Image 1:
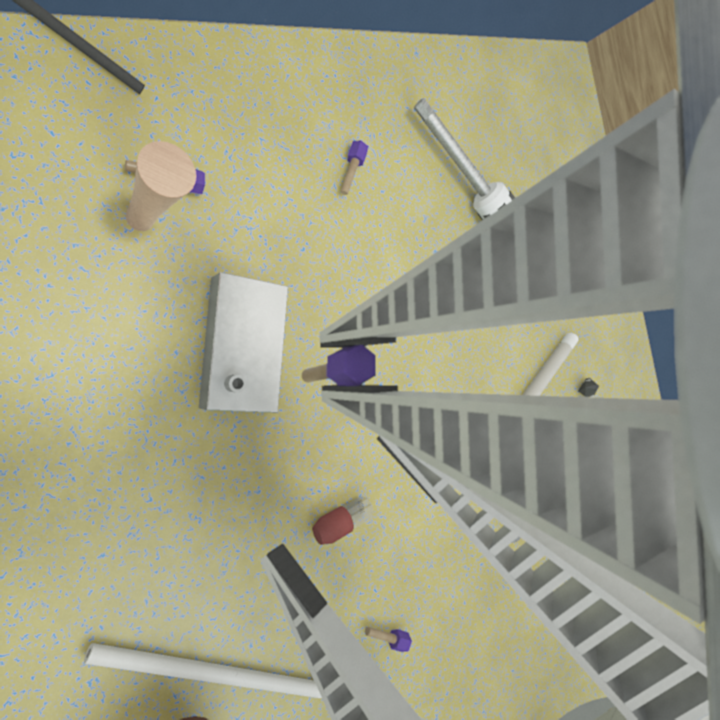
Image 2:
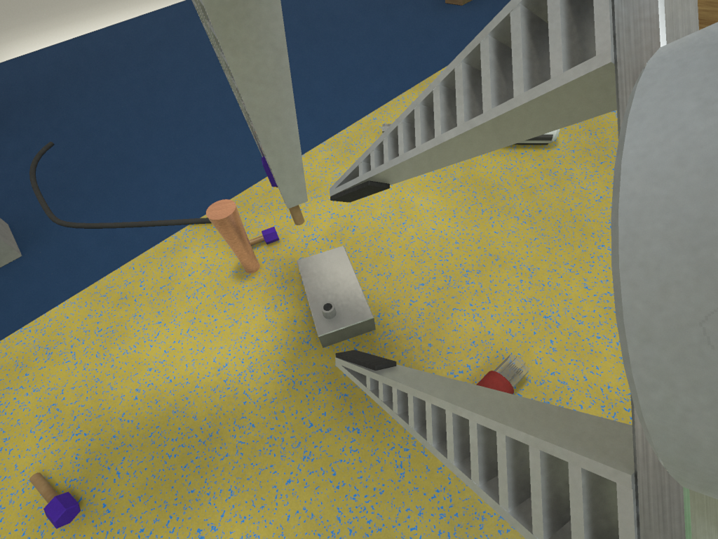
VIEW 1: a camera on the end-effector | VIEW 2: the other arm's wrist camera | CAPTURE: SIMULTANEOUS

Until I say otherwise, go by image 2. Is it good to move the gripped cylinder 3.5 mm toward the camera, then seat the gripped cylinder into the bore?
Not yet. Swing the gripped cylinder's back end 3° right and 5° toward the camera, pivoting on its tip. Then make that move, and push it straight in.
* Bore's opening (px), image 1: (237, 383)
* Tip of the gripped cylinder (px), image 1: (307, 375)
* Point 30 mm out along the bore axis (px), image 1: (264, 384)
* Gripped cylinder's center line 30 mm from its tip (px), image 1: (355, 364)
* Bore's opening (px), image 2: (327, 307)
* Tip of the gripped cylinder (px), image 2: (299, 222)
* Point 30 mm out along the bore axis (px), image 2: (317, 275)
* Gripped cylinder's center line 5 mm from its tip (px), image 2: (296, 213)
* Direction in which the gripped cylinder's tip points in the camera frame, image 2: [0.18, 0.68, 0.71]
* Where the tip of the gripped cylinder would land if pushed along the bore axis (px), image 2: (325, 302)
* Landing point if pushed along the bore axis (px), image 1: (238, 375)
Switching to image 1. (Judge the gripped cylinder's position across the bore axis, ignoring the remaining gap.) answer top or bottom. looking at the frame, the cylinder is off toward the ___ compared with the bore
top
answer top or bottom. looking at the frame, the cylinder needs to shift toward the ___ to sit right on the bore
bottom
